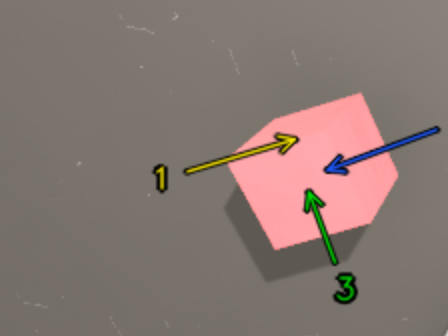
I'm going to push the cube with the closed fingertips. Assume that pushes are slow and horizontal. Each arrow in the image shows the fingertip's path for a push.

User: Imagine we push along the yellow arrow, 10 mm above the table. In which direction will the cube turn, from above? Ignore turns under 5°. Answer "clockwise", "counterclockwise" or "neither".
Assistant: clockwise
